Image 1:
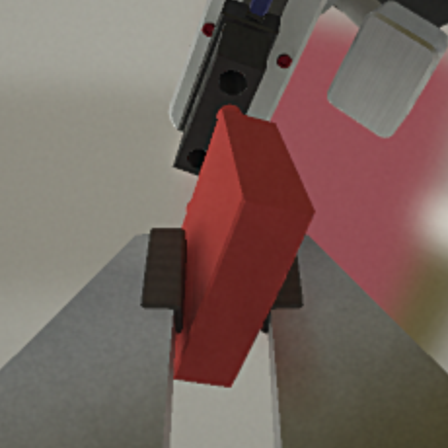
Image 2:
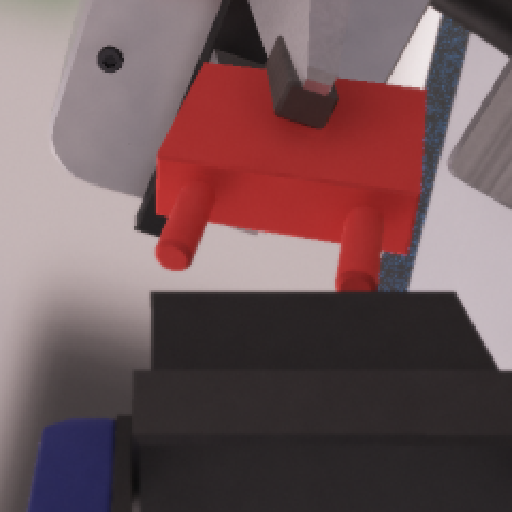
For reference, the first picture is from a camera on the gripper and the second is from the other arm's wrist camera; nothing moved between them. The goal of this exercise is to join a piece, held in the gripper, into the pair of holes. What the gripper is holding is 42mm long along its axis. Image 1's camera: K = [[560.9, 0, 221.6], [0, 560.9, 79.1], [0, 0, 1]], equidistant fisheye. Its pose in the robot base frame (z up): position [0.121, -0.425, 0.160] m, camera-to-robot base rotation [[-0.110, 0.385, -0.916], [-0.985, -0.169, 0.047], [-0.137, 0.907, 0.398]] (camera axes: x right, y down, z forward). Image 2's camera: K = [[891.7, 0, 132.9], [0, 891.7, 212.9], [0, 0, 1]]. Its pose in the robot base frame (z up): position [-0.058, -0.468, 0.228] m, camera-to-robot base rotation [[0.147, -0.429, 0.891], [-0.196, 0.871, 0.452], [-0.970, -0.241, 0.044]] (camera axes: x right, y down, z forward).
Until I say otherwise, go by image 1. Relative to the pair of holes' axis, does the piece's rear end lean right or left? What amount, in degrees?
Right, 10°

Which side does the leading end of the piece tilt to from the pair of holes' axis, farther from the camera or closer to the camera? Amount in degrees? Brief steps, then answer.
Leading end at (212, 162)
30 mm back along its center line: (227, 253)
If it were straight, that would be at (185, 283)
The difference has a component of 31.0 px closer to the camera
At about 4.21 px/mm, that's 31.0 / 4.21 = 7.4 mm
Its rear end leans asin(7.4 / 30) = 14° that way, so its leading end points farther from the camera
Final answer: Farther, 14°

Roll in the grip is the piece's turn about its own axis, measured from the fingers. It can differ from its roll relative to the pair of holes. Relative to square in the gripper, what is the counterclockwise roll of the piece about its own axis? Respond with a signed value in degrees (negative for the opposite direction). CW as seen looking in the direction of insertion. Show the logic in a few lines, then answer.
Across its leading end, its midline runs from (201, 159) to (223, 164)
Square in the fingers, that would run from (201, 162) to (224, 161)
So it's rolled about 18° clockwise
Final answer: -18

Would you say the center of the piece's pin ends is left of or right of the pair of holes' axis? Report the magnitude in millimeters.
Right, 1.2 mm

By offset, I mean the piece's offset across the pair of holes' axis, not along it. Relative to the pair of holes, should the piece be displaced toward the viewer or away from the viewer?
Toward the viewer

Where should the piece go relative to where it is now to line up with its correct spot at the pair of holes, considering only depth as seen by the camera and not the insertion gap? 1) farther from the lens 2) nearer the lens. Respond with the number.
2

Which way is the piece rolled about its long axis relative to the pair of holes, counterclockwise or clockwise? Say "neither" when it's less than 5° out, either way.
neither
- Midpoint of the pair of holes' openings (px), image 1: (215, 123)
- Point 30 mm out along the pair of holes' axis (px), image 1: (190, 229)
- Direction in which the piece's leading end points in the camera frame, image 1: [-0.09, -0.31, 0.95]
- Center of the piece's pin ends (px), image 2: (261, 274)
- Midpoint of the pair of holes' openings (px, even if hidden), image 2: (298, 329)
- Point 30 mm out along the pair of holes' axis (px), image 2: (264, 200)
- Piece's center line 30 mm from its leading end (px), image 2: (298, 141)
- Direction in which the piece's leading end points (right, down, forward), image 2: [-0.28, 0.55, -0.78]
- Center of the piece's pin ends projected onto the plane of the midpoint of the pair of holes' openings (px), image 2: (270, 316)
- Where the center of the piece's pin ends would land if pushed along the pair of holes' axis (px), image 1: (218, 136)
